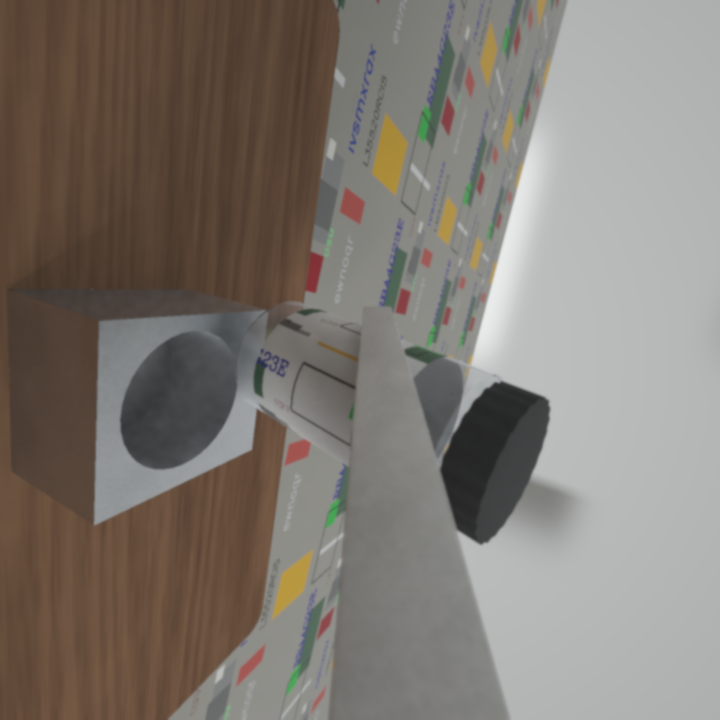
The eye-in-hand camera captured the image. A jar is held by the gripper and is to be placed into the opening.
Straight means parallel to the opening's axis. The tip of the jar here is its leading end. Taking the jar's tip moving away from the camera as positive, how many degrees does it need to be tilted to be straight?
-11°

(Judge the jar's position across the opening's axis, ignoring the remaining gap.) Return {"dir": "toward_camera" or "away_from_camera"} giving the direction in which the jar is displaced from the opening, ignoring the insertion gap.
{"dir": "away_from_camera"}

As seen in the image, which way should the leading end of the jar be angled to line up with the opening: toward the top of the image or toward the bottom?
bottom

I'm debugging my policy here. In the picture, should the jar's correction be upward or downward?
Downward

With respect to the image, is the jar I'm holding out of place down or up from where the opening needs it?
up

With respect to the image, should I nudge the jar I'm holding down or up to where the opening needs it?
down
